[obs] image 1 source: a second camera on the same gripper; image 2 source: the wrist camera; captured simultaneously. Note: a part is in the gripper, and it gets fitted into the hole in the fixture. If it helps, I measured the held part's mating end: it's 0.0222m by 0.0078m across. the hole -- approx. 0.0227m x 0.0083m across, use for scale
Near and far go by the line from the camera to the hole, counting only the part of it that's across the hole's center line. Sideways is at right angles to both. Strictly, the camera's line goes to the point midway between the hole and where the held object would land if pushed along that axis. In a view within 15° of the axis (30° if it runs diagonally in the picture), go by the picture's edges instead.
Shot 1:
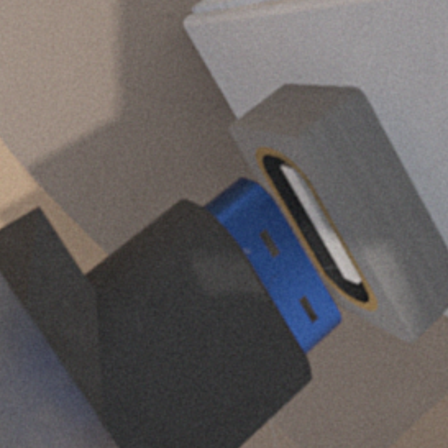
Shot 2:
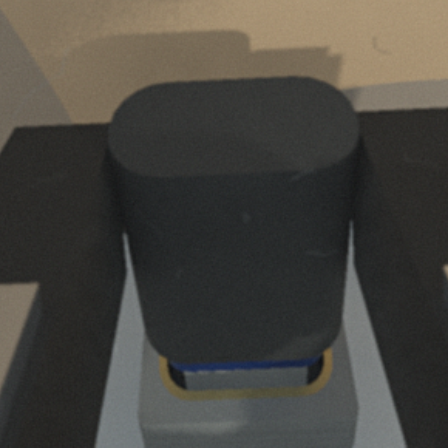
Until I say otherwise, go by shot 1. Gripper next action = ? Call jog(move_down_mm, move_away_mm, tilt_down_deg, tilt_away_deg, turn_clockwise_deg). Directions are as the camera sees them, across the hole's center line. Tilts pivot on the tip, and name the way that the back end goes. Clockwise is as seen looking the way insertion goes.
jog(0.0, -0.1, 0, 0, 0)
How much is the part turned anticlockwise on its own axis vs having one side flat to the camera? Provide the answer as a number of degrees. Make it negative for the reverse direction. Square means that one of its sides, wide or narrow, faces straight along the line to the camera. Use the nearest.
-34
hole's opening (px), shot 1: [314, 228]
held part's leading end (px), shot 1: [290, 249]
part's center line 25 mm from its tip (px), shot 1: [132, 383]
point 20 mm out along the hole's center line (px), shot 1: [194, 331]
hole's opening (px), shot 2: [245, 355]
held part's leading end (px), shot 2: [244, 339]
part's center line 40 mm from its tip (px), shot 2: [233, 148]
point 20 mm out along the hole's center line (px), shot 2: [241, 275]
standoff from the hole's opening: 4 mm
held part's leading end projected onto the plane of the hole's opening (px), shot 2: [244, 354]
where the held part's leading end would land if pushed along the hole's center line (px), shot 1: [314, 228]
